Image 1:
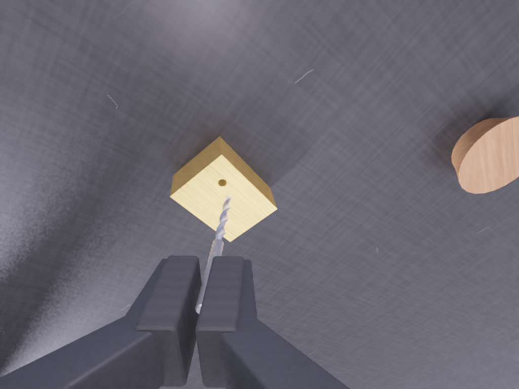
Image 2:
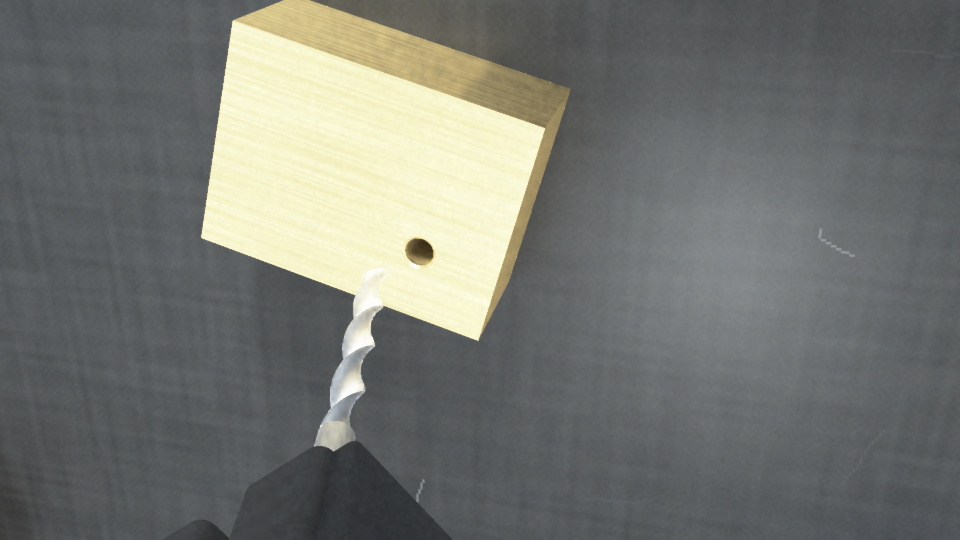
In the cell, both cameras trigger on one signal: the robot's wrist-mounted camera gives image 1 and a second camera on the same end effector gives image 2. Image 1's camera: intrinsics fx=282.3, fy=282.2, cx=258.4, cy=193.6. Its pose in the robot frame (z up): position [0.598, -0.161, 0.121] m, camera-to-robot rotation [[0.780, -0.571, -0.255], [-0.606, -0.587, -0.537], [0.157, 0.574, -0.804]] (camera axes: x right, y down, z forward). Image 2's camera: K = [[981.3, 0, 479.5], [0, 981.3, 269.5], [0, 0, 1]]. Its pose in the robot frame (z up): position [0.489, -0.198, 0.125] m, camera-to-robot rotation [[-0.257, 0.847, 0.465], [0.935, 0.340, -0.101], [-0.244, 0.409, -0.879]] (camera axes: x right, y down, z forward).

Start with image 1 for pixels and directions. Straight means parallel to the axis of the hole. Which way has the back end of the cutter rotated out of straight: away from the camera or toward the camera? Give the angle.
Toward the camera, 9°
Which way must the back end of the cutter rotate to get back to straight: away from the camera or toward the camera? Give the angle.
Away from the camera, 9°
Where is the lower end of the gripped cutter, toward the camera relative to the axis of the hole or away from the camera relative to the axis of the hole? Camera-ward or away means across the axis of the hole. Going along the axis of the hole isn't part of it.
Away
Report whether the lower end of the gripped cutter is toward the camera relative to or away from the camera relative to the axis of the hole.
Away
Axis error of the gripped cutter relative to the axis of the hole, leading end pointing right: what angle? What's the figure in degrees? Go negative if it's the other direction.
10
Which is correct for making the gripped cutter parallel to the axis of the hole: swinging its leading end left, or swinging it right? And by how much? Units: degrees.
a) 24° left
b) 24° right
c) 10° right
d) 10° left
d
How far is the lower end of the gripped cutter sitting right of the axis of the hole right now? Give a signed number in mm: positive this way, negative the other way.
2.5
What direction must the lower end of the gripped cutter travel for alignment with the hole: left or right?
Left
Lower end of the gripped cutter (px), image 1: (229, 196)
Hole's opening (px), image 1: (222, 183)
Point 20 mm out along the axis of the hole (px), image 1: (225, 208)
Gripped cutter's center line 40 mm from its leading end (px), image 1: (216, 250)
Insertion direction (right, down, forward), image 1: [-0.16, -0.57, 0.80]
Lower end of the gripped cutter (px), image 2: (375, 274)
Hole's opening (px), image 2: (418, 253)
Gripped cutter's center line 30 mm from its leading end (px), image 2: (344, 402)
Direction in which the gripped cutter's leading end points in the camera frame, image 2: [0.01, -0.44, 0.90]
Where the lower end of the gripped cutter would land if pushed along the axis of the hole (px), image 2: (396, 249)
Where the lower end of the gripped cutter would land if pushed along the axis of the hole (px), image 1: (228, 186)
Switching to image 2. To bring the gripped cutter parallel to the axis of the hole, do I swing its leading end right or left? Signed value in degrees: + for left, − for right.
-13
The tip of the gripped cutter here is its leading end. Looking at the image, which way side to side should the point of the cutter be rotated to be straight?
Right
